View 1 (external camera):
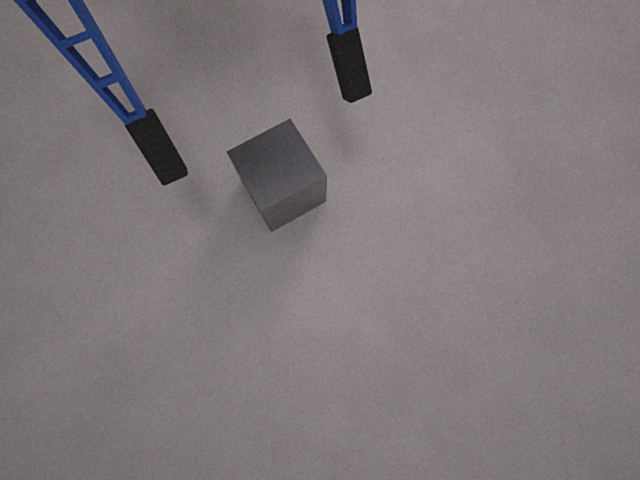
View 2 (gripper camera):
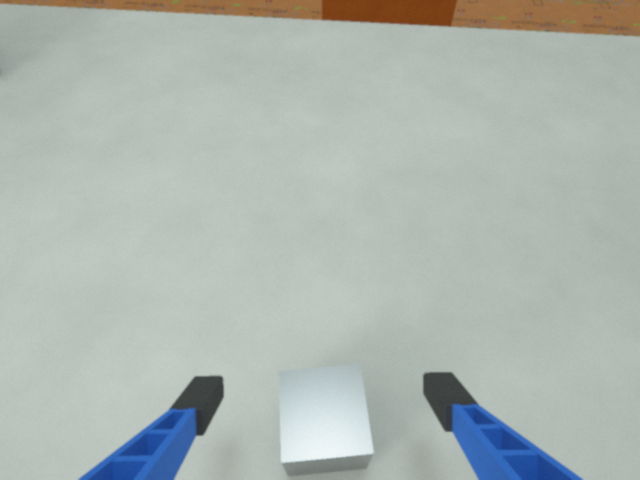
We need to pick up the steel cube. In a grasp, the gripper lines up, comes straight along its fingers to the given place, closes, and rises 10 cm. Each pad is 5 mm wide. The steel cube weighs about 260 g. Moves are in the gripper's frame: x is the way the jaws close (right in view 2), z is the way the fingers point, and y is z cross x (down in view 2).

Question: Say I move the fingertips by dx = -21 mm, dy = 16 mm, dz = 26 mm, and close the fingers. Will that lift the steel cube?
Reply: No.
